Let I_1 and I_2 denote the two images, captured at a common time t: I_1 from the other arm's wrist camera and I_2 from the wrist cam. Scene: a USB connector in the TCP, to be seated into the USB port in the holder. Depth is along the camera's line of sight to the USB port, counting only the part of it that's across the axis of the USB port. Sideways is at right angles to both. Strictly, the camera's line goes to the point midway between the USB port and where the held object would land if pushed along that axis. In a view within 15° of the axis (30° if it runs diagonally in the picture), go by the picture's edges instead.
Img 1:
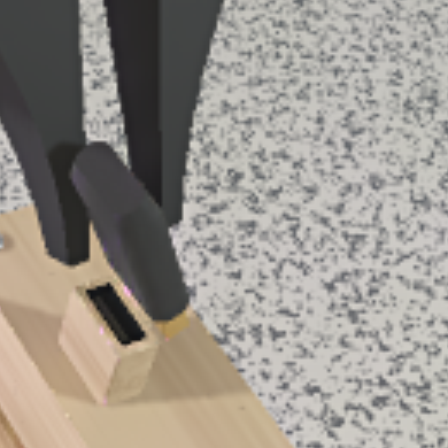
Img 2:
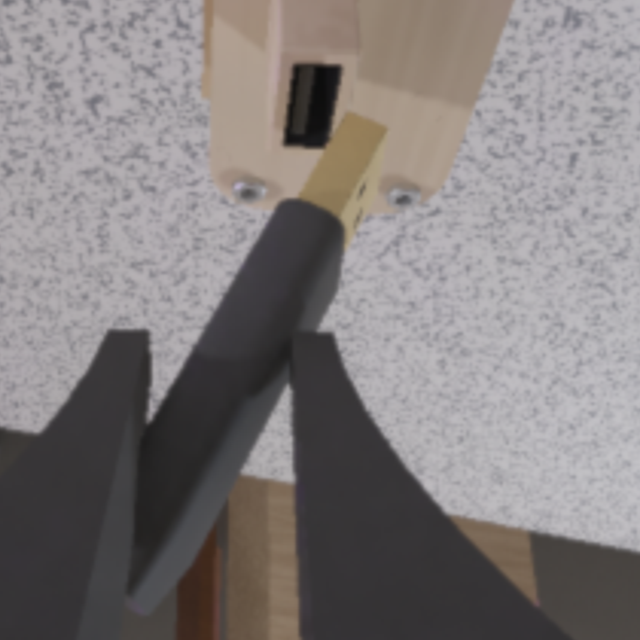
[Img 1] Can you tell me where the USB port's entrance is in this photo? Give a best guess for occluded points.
[116, 314]

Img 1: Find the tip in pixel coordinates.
[158, 304]

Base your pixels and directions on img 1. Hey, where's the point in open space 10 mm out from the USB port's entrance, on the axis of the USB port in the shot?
[128, 275]

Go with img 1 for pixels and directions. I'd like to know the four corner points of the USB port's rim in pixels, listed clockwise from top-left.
[84, 291], [109, 282], [148, 337], [122, 347]

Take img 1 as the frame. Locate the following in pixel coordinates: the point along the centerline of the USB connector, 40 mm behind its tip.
[120, 206]

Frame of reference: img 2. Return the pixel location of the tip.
[363, 153]

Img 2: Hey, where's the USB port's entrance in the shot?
[311, 108]

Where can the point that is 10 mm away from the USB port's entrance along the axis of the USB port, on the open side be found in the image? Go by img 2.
[313, 188]

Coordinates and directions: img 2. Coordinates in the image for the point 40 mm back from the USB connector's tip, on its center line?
[172, 494]

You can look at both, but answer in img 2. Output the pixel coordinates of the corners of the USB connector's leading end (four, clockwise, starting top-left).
[347, 108], [390, 125], [377, 194], [339, 178]

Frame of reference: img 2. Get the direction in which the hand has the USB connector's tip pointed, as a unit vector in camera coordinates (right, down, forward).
[0.46, -0.82, 0.35]

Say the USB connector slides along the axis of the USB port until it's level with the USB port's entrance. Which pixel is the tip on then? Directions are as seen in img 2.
[361, 129]

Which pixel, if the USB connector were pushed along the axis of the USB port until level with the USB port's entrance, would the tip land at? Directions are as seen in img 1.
[153, 316]

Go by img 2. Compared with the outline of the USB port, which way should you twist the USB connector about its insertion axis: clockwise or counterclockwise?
Twist it clockwise.

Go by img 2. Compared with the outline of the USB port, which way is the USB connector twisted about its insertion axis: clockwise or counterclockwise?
It's twisted counterclockwise.

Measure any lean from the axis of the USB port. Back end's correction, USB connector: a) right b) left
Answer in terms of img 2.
a

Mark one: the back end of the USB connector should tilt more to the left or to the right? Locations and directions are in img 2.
right

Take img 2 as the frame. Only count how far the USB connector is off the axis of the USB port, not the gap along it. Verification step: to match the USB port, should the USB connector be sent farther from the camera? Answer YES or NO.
NO

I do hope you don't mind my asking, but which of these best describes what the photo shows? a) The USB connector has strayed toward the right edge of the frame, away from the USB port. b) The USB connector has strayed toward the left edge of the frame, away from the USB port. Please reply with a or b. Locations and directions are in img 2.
a
